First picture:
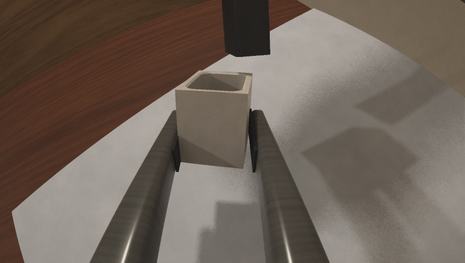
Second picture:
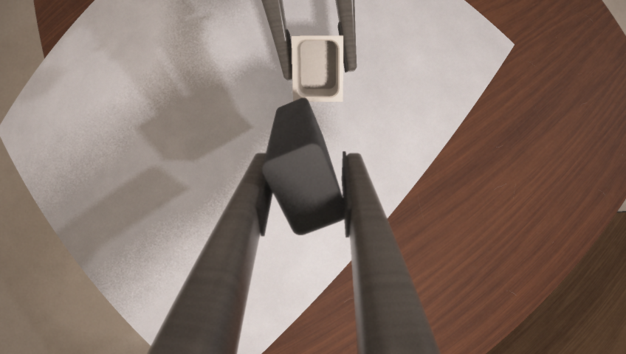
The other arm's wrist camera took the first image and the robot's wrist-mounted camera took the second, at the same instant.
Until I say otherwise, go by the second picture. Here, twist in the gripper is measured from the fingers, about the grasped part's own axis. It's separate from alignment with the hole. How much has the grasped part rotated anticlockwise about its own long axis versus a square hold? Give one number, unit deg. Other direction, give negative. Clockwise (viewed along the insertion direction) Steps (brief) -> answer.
Across its leading end, its midline runs from x=284, y=131 to x=316, y=119
Square in the fingers, that would run from x=283, y=125 to x=317, y=125
So it's rolled about 21° anticlockwise
Answer: 21
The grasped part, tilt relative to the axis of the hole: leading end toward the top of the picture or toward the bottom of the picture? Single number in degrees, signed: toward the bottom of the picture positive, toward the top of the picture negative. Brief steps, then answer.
Leading end at x=300, y=125
50 mm back along its center line: x=302, y=148
If it were straight, that would be at x=293, y=150
The difference has a component of 1.6 px toward the top of the picture
At about 1.84 px/mm, that's 1.6 / 1.84 = 0.9 mm
Its tail end leans asin(0.9 / 50) = 1° that way, so its leading end points toward the bottom of the picture
Answer: 1
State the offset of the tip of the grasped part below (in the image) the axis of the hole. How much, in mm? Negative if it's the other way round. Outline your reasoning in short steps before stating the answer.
Leading end at x=300, y=125, hole at x=317, y=68
Gap along the axis ≈ 10.8 mm
Pushed straight in, it lands at x=301, y=121
Its miss has a component of 52.7 px toward the bottom of the picture
Scale that way ≈ 1.45 px/mm
Offset = 52.7 / 1.45 = 36.3 mm
Answer: 36.3
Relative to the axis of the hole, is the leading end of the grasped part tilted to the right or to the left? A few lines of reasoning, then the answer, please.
Leading end at x=300, y=125
50 mm back along its center line: x=302, y=148
If it were straight, that would be at x=293, y=150
The difference has a component of 8.5 px to the right
At about 1.95 px/mm, that's 8.5 / 1.95 = 4.4 mm
Its tail end leans asin(4.4 / 50) = 5° that way, so its leading end points to the left
Answer: left
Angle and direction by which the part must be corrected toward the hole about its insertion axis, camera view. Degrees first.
21° clockwise
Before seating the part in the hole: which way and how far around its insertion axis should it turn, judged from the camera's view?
clockwise 21°
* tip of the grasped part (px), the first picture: x=246, y=52
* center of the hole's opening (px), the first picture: x=219, y=79
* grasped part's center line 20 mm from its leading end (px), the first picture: x=244, y=22
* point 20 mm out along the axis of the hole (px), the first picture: x=219, y=42
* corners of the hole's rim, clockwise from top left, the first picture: x=184, y=88, x=202, y=71, x=246, y=73, x=241, y=91
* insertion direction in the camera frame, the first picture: [-0.03, 0.91, 0.41]
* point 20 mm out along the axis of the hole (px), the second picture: x=317, y=71
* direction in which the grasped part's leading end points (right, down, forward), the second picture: [-0.04, -0.37, 0.93]
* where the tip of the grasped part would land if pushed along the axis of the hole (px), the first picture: x=245, y=68
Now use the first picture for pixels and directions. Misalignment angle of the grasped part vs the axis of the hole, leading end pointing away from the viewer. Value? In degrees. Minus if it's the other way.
0
